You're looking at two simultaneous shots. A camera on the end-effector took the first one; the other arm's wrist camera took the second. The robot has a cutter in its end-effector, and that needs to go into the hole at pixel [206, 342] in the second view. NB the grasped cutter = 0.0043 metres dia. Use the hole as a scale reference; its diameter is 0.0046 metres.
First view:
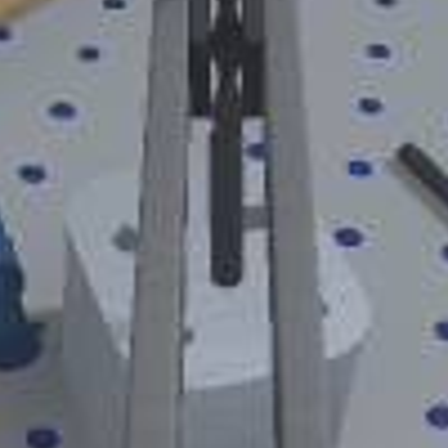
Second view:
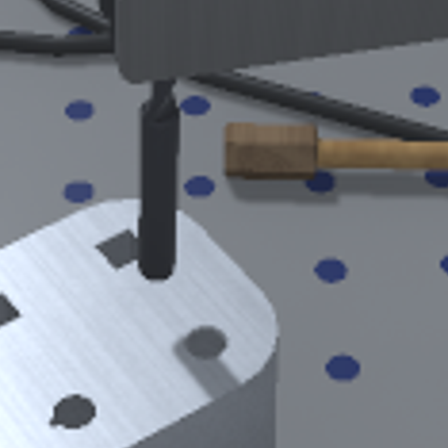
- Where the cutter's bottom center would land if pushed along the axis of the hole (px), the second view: (159, 311)
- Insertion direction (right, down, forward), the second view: [0.01, 0.62, 0.78]
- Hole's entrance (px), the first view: (174, 334)
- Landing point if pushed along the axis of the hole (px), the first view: (221, 313)

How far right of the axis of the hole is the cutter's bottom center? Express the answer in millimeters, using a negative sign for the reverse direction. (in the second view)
-5.4
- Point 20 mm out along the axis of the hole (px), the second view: (202, 223)

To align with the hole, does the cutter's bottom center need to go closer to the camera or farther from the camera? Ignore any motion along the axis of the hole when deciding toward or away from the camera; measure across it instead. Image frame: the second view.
Closer

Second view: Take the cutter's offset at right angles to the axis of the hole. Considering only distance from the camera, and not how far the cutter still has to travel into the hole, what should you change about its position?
Move it closer to the camera
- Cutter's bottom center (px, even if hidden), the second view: (156, 269)
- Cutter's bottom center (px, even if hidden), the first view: (227, 278)
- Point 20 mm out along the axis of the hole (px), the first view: (185, 233)

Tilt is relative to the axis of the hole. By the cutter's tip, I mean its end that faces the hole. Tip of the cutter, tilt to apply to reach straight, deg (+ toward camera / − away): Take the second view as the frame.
5°

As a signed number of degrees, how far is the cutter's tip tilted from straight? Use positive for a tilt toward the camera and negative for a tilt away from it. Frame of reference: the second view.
-5°
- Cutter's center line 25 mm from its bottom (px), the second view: (159, 121)
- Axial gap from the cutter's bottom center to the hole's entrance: 7.4 mm
